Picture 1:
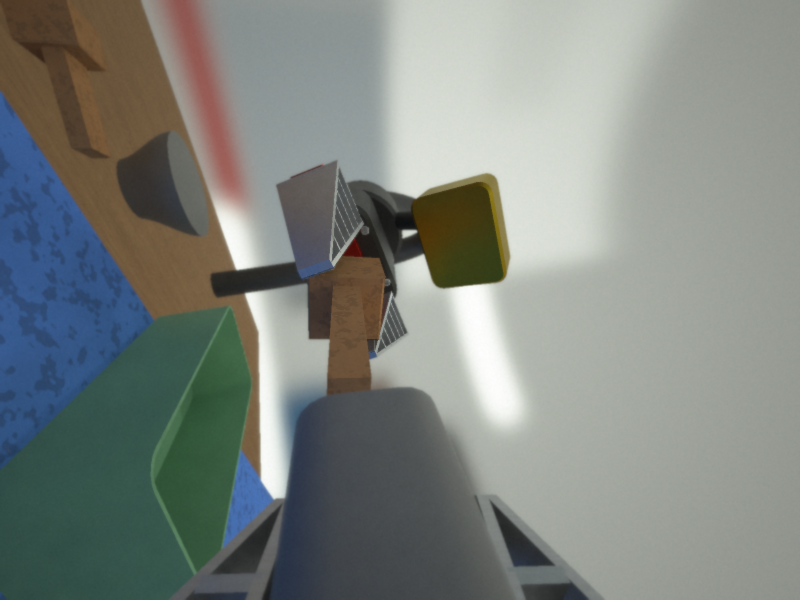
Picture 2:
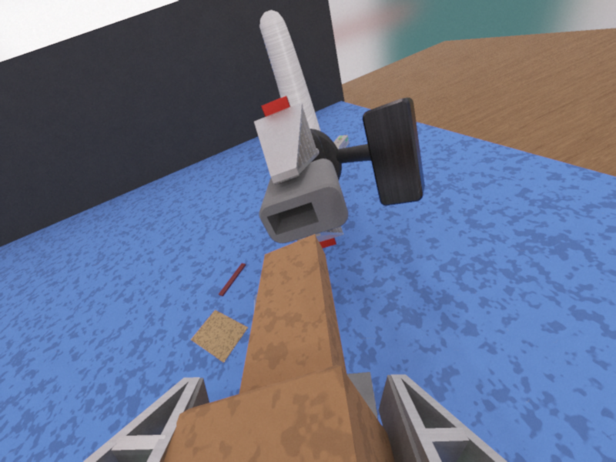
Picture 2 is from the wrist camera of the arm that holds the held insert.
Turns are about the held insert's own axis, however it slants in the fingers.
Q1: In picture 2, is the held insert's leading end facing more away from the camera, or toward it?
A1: away

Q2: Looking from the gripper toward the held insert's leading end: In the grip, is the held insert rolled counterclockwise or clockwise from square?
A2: counterclockwise

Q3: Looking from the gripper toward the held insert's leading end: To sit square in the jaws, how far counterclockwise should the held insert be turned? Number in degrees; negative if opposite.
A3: -26
